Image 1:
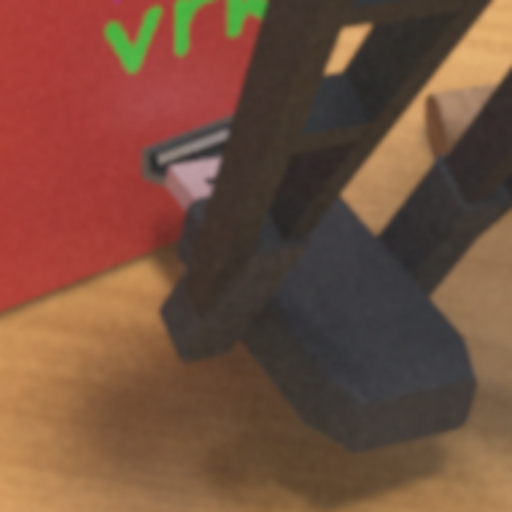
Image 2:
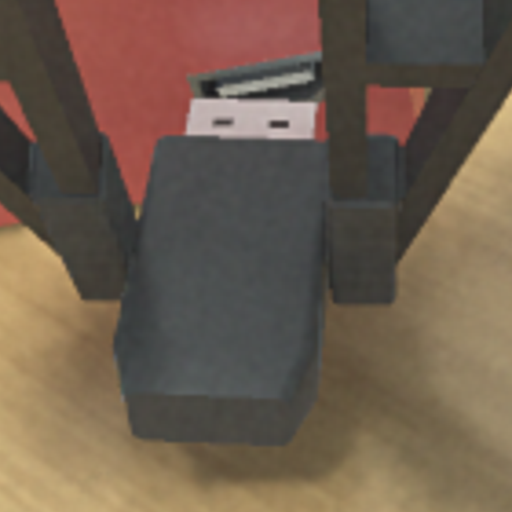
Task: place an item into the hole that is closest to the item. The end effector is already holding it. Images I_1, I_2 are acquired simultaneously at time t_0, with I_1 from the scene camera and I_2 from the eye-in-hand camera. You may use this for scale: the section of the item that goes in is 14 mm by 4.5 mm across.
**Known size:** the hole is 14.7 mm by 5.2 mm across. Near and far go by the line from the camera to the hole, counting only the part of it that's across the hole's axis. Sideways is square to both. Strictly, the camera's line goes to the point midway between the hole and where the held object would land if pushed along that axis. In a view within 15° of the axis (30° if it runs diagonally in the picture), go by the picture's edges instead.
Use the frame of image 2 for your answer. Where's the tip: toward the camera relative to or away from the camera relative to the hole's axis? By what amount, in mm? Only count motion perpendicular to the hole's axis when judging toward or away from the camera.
away, 0.2 mm
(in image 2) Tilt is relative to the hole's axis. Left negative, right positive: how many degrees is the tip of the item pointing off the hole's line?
2°
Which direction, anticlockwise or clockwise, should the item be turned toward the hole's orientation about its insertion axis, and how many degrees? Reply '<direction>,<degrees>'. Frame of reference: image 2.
anticlockwise,13
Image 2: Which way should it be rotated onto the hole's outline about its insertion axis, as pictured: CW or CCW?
CCW
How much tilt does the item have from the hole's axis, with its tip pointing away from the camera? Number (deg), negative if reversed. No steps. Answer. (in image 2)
0
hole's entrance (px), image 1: (202,148)
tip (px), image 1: (215,172)
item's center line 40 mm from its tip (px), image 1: (388,384)
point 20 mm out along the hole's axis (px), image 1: (288,247)
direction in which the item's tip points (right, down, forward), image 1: [-0.49, -0.46, 0.74]
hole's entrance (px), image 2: (264,88)
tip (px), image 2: (255,115)
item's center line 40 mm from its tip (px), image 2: (215,378)
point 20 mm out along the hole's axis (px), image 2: (254,208)
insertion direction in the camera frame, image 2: [0.01, -0.81, 0.58]
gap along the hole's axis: 4.6 mm
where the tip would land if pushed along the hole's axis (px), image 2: (258,89)
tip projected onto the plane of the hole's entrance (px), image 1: (196,150)
